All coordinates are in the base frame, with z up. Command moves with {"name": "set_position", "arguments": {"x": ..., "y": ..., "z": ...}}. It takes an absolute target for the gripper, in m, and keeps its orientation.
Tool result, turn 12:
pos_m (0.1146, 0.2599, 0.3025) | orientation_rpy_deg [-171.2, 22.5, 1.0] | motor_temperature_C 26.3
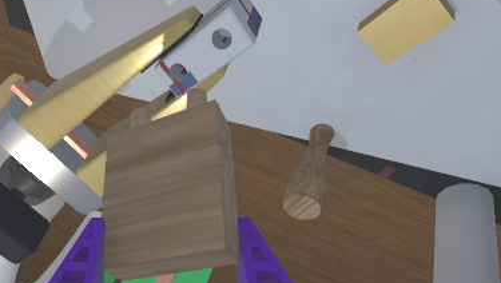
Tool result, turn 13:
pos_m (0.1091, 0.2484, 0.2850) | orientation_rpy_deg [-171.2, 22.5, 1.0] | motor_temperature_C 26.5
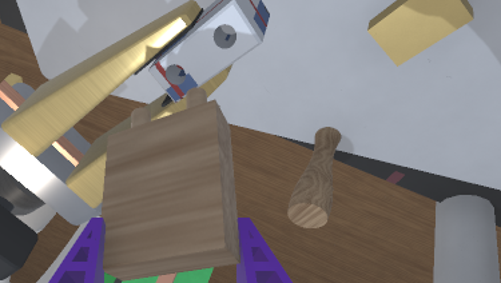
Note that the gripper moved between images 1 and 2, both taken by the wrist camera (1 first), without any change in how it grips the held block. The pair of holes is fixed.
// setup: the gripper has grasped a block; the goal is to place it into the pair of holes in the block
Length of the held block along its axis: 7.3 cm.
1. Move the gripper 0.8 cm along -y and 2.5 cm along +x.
{"name": "set_position", "arguments": {"x": 0.1341, "y": 0.2404, "z": 0.2850}}

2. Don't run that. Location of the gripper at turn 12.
(0.1146, 0.2599, 0.3025)
